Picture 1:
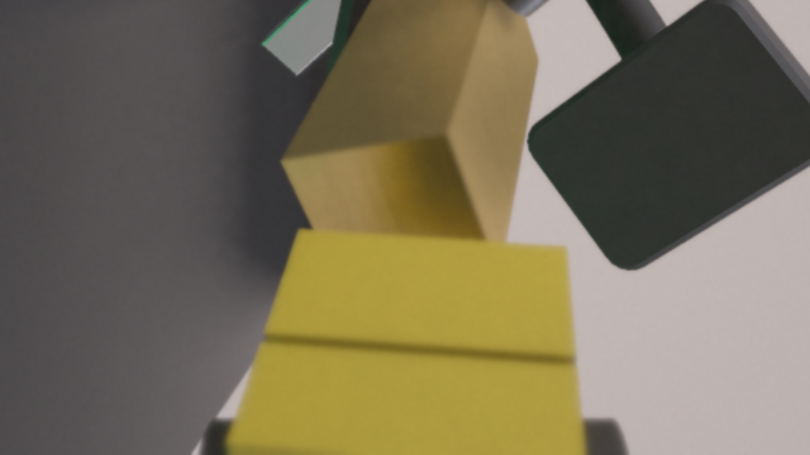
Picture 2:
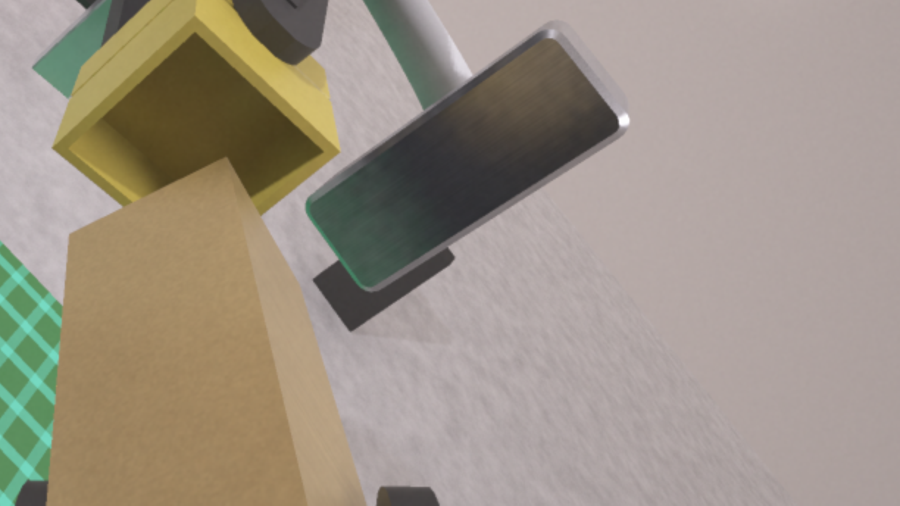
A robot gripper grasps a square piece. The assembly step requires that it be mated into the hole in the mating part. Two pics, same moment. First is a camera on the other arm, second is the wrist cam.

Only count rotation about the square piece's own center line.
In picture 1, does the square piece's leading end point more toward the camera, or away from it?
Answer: toward

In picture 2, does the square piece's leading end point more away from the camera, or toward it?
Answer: away

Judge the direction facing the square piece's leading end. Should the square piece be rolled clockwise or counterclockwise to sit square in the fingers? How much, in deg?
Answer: counterclockwise, 27 degrees
